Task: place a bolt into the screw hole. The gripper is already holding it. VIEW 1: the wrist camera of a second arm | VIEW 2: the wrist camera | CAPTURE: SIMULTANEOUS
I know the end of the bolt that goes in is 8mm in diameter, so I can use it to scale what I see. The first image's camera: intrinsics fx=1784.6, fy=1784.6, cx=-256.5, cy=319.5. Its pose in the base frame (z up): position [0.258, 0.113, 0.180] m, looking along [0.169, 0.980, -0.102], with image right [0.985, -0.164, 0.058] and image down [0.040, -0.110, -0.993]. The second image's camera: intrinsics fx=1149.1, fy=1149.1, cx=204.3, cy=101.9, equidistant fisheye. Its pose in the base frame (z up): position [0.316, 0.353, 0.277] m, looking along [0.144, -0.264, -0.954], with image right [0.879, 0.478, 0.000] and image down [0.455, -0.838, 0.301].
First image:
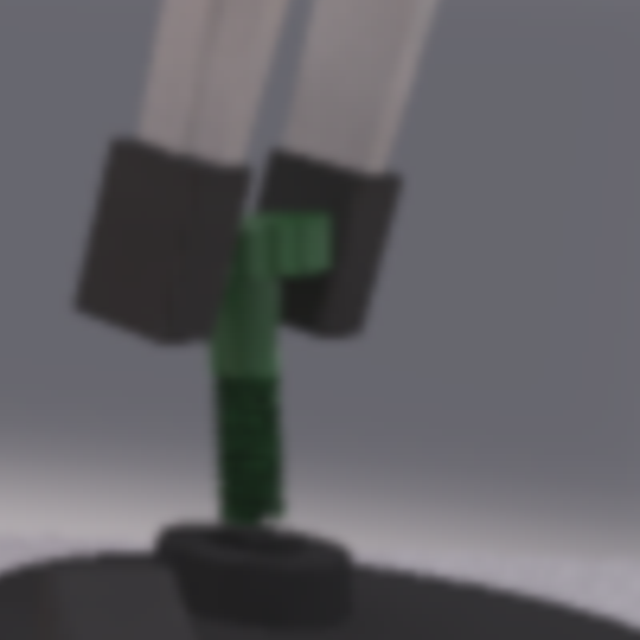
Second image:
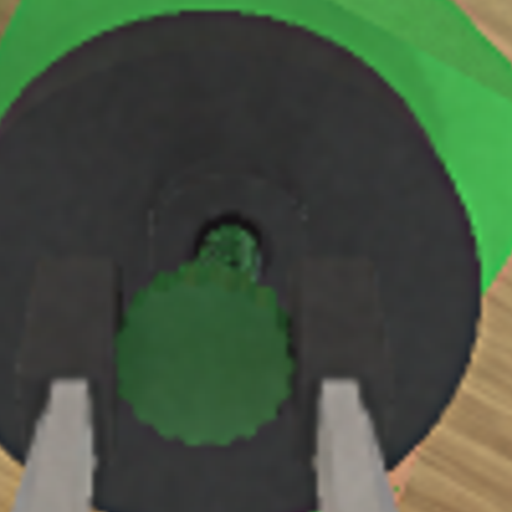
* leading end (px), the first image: (251, 516)
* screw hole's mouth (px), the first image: (254, 541)
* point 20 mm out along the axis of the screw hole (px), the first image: (269, 366)
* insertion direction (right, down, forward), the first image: [-0.06, 0.99, 0.10]
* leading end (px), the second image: (230, 254)
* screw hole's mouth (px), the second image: (229, 250)
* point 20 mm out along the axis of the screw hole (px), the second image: (233, 321)
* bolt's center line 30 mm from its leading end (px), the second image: (205, 352)
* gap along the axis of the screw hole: 2.7 mm
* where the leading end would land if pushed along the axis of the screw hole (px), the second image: (230, 245)
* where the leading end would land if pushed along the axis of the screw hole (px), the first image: (249, 540)
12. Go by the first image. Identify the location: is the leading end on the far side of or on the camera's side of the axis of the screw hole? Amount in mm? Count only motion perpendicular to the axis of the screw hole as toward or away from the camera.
far side, 0.4 mm
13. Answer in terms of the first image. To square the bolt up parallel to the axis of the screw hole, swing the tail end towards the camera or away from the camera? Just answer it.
away
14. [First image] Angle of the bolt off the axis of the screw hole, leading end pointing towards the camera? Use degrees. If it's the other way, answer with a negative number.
-3
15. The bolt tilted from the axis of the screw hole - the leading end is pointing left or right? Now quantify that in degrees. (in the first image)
right, 7°
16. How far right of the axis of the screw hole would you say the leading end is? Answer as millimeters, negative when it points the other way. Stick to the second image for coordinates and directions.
0.1
